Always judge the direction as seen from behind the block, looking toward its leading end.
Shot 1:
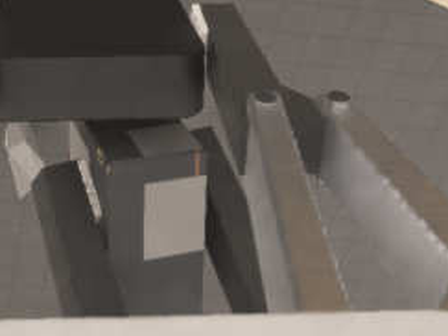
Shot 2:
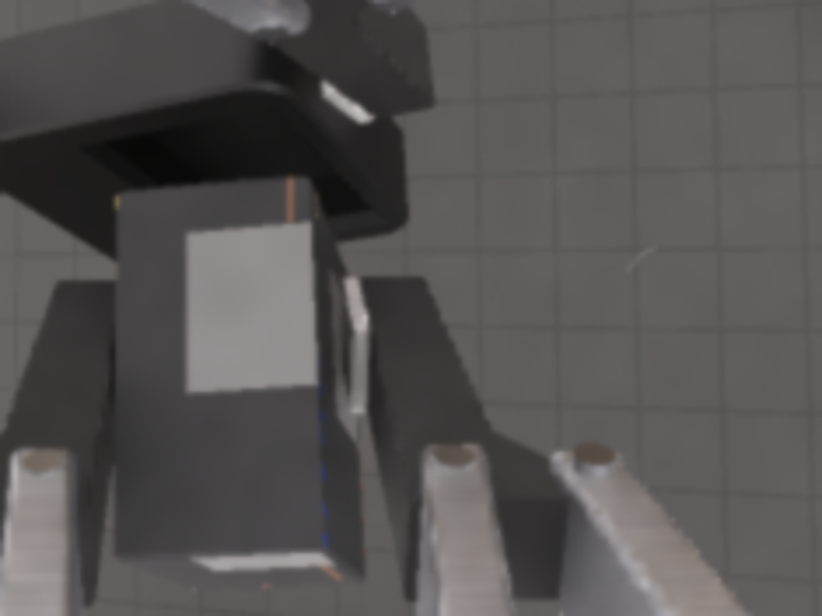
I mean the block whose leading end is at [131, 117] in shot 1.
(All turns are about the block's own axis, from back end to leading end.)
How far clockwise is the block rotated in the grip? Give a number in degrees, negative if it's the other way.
-12
